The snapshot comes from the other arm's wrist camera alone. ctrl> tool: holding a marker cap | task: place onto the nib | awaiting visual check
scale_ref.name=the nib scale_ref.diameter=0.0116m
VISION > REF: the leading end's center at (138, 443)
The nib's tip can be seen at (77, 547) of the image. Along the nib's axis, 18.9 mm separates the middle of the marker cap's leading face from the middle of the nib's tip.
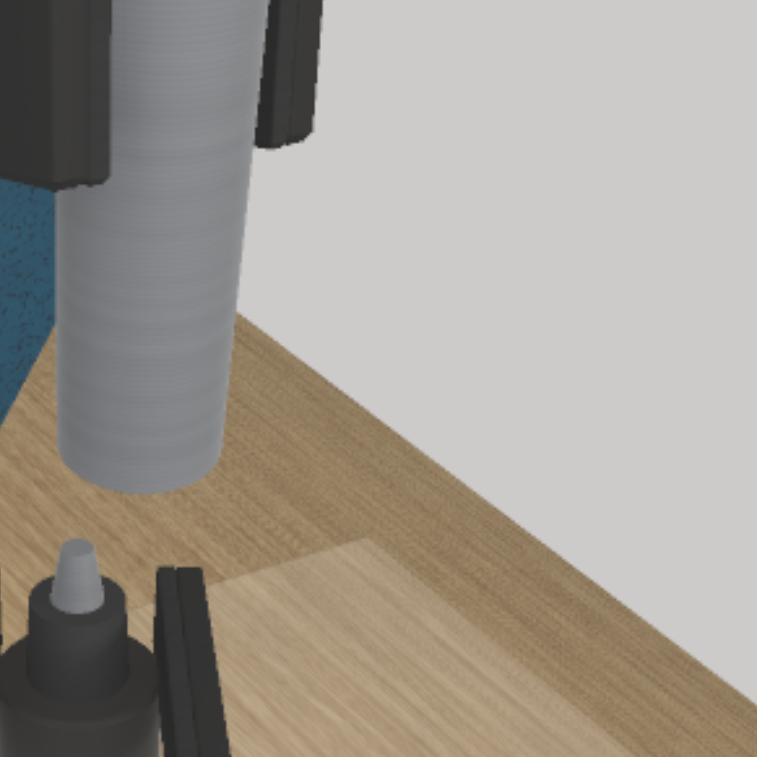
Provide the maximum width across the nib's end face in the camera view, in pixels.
33 px

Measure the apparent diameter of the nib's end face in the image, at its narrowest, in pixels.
17 px

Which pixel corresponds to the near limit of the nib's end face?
(76, 556)

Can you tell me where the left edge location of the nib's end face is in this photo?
(60, 547)

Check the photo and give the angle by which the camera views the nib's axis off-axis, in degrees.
58.2°

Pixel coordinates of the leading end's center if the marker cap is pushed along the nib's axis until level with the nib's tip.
(134, 620)

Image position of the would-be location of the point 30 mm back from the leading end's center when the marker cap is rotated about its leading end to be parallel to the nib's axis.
(147, 89)

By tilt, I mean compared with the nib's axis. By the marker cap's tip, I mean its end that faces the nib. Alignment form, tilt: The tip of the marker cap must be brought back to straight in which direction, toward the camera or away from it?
The tip must be brought back 10.7° toward the camera.

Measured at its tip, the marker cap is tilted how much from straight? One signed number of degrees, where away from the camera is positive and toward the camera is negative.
+10.7°

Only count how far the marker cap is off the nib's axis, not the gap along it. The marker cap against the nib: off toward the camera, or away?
toward the camera

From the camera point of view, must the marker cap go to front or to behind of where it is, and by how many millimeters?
To behind, 13.1 mm

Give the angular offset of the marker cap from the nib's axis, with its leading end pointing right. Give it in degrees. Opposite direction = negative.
-0.8

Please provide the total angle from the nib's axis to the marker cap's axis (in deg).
10.7°
